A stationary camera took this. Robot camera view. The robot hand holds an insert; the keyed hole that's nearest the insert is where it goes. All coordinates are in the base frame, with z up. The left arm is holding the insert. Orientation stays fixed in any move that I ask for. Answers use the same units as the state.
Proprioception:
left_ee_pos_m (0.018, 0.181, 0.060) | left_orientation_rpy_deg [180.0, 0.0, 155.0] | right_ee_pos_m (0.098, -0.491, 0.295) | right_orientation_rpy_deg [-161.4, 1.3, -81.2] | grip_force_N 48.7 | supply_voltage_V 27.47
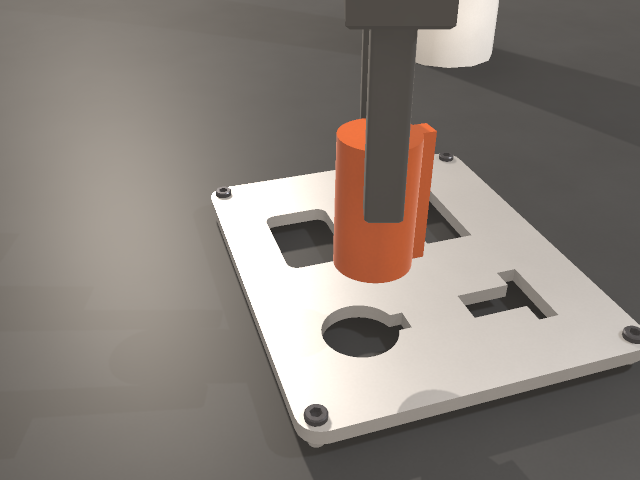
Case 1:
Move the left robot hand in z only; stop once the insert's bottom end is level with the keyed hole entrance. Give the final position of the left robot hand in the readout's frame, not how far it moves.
(0.018, 0.181, 0.034)
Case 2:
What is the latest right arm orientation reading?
[-161.4, 1.3, -81.2]
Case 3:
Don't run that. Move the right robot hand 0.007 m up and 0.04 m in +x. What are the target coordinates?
(0.138, -0.491, 0.302)
